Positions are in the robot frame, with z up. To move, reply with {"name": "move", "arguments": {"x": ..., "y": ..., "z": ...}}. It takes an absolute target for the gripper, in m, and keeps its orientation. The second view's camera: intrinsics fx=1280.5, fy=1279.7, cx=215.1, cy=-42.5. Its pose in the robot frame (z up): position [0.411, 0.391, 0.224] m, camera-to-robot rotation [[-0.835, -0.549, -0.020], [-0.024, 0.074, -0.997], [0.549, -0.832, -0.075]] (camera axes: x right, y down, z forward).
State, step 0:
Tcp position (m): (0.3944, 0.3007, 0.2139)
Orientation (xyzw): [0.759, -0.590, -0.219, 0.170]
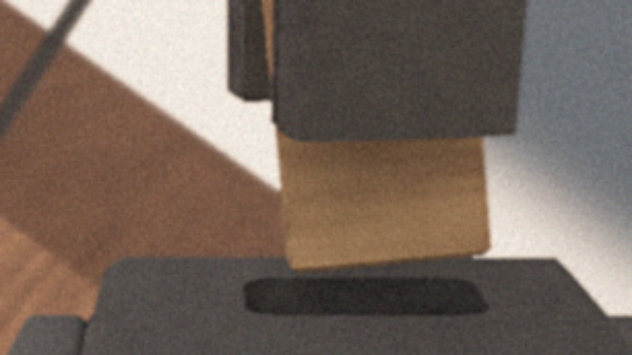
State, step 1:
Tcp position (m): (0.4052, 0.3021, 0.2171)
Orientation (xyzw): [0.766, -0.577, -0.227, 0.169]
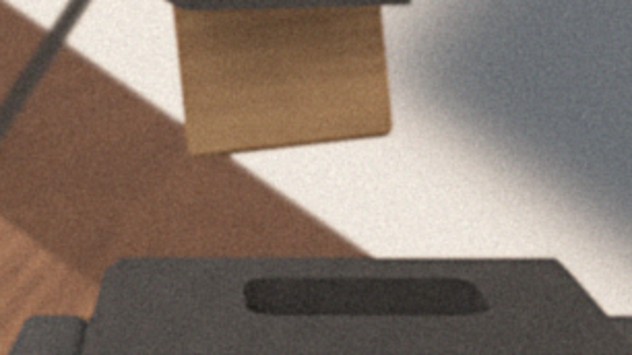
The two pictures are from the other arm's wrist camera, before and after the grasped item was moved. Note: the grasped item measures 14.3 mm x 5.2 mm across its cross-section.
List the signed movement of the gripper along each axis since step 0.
(0.0108, 0.0014, 0.0032)
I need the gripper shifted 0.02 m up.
{"name": "move", "arguments": {"x": 0.4052, "y": 0.3021, "z": 0.2371}}
